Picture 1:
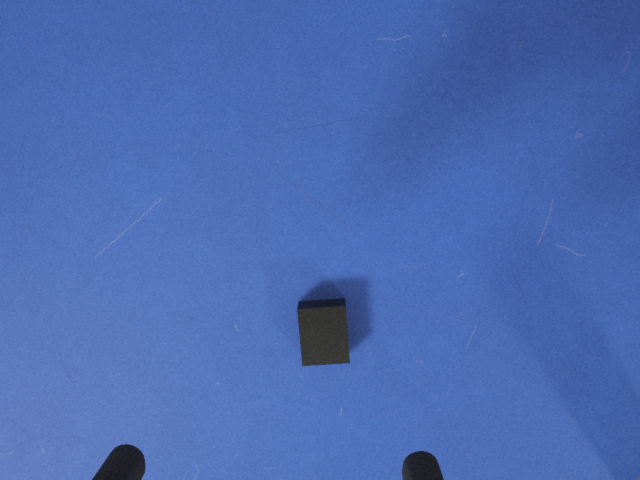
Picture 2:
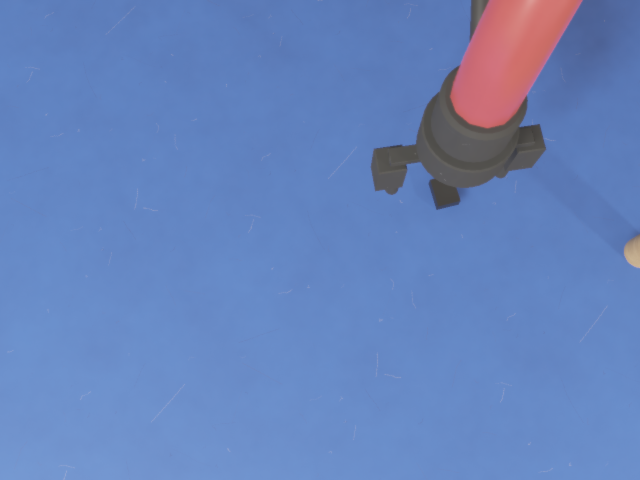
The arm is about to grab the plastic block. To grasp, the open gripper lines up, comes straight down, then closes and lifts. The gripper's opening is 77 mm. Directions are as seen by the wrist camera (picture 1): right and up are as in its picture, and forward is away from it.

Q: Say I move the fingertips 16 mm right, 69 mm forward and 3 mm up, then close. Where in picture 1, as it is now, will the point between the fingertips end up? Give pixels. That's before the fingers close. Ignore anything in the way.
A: (324, 388)

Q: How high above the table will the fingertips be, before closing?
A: 11 mm

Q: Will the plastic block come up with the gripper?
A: No
